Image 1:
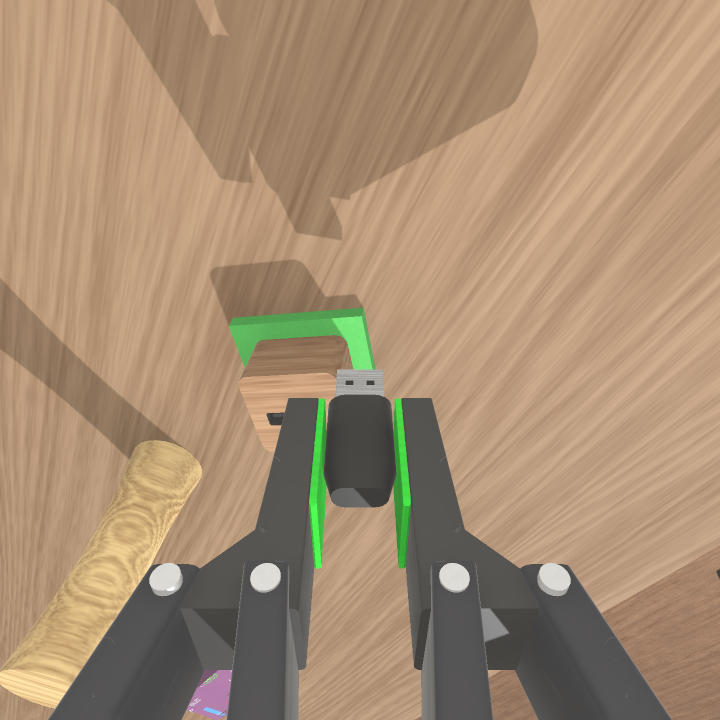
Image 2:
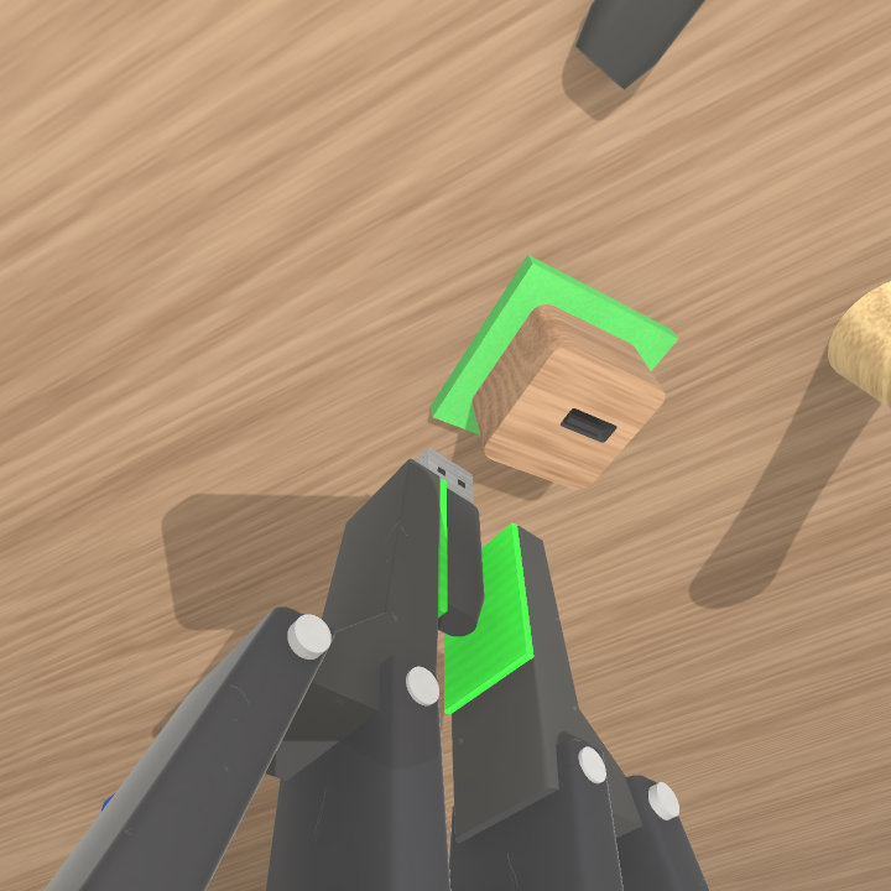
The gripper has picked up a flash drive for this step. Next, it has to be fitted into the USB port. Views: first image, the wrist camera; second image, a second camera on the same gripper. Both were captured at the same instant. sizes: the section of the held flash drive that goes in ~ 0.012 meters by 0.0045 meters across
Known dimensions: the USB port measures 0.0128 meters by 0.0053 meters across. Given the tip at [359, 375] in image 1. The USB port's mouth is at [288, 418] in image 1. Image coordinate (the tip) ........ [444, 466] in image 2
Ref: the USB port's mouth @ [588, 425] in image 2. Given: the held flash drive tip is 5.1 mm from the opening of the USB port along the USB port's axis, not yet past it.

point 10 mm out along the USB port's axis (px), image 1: [279, 443]
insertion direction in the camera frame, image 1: [0.13, -0.62, 0.78]
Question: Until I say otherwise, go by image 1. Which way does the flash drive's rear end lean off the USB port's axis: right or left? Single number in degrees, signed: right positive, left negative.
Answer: 7
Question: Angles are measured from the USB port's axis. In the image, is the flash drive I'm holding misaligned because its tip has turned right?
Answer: No
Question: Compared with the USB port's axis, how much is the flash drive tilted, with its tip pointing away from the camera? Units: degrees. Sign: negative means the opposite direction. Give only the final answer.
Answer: 4
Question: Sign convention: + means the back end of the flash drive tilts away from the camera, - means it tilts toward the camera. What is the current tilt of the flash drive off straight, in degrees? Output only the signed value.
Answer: -4
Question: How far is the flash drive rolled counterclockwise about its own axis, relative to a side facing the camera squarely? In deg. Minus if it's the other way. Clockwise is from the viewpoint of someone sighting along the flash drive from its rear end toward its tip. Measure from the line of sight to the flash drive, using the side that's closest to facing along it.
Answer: 0
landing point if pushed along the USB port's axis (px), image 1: [362, 363]
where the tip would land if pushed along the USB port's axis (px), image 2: [441, 451]
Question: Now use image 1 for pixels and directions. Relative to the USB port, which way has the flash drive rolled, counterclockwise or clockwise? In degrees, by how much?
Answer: clockwise, 10 degrees
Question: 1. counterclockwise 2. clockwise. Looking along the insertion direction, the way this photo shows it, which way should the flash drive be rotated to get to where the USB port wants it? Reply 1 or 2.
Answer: 1
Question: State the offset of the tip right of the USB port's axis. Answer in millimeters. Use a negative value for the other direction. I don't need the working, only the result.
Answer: 16.4
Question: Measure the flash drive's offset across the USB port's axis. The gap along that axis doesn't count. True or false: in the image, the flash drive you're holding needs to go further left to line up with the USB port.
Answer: True
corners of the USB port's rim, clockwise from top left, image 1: [265, 413], [306, 411], [310, 424], [270, 425]
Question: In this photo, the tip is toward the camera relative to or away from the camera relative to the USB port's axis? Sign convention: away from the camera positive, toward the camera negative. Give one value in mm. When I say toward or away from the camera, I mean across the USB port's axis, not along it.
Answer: -28.4
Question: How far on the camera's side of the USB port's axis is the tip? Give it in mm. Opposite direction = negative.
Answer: 28.4
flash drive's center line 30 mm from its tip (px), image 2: [444, 572]
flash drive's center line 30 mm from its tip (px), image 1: [359, 461]
